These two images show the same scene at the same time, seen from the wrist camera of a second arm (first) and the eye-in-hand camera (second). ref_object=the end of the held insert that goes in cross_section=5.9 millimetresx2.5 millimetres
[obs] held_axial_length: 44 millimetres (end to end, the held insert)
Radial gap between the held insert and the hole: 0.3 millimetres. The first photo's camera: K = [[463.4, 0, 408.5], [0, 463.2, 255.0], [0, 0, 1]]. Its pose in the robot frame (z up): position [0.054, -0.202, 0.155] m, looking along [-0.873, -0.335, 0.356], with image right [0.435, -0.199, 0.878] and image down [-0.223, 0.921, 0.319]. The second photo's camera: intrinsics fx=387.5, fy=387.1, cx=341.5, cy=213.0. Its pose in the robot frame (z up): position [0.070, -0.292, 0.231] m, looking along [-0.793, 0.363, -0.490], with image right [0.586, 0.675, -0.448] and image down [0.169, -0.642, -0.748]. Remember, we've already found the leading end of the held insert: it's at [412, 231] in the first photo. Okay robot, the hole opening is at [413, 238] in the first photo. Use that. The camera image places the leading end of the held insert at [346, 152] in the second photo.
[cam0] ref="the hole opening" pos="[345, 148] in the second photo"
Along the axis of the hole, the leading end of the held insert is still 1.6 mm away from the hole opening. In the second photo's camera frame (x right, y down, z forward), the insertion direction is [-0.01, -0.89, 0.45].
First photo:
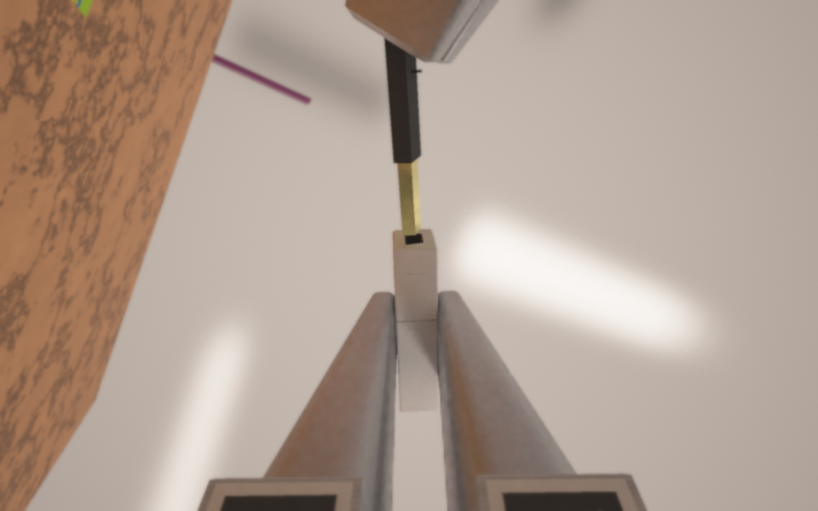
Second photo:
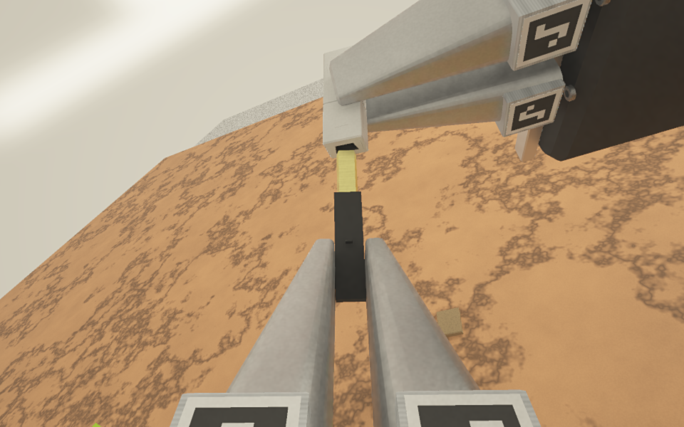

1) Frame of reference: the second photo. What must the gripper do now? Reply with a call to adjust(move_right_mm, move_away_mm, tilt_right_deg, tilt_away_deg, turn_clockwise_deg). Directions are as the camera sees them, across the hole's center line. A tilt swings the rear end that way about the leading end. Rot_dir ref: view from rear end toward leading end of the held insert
adjust(-0.1, -0.2, 0, -2, -16)

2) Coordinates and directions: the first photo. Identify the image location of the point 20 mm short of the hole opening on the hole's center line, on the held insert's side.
[411, 135]

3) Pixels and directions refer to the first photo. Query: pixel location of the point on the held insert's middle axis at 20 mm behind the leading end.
[405, 127]

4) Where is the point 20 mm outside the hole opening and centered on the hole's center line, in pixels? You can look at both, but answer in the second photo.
[347, 206]

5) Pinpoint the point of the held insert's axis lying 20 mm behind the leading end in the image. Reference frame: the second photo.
[348, 213]

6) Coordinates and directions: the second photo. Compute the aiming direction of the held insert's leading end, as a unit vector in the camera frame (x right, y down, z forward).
[-0.02, -0.91, 0.42]

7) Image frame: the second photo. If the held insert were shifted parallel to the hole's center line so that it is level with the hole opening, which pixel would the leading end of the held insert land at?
[346, 148]

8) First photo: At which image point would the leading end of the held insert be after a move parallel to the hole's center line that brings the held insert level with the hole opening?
[412, 238]

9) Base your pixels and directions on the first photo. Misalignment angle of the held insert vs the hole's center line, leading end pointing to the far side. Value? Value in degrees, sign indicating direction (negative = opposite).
0
